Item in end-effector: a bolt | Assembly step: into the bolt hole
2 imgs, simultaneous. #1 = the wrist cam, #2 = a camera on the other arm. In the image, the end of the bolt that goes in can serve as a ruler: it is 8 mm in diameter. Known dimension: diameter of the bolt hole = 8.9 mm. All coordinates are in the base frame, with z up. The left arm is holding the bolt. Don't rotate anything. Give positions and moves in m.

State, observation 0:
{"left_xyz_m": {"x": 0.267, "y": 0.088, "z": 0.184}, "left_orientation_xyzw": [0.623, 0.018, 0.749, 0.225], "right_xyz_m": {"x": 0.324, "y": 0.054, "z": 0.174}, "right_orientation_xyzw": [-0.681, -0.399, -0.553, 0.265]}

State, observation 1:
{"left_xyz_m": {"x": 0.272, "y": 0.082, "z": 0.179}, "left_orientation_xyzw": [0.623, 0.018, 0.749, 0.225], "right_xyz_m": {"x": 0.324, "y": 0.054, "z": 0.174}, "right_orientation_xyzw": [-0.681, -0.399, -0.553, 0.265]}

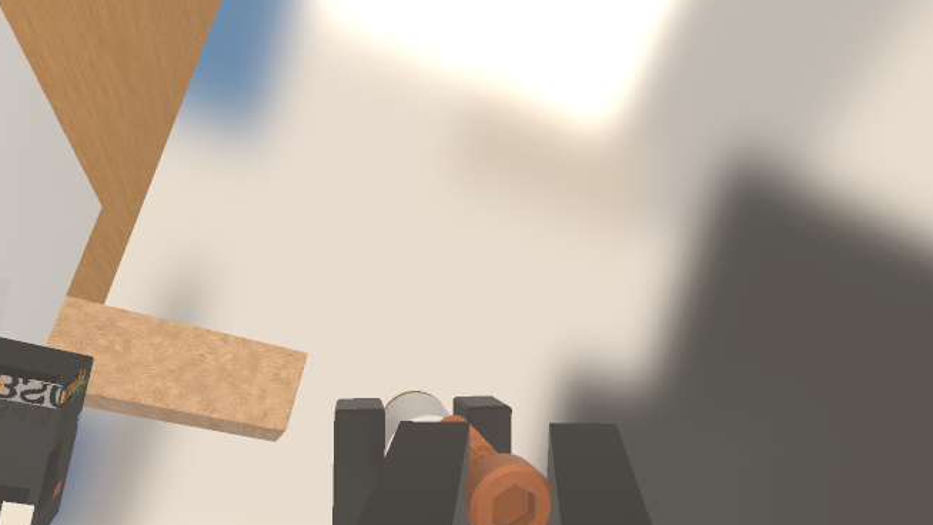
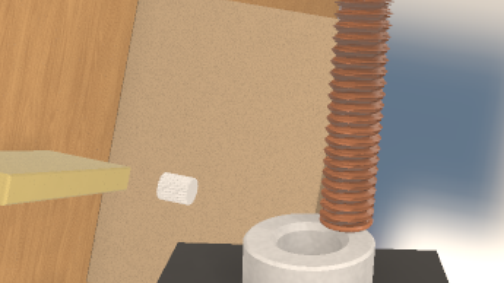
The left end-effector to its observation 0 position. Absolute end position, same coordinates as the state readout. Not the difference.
{"x": 0.267, "y": 0.088, "z": 0.184}
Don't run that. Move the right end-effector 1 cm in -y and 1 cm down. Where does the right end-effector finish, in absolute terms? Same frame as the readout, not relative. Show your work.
Now at {"x": 0.324, "y": 0.054, "z": 0.174}
Move by {"x": 0.000, "y": -0.010, "z": -0.010}
x: 0.324 + 0.000 = 0.324
y: 0.054 - 0.010 = 0.044
z: 0.174 - 0.010 = 0.164
Answer: {"x": 0.324, "y": 0.044, "z": 0.164}
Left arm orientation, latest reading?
[0.623, 0.018, 0.749, 0.225]
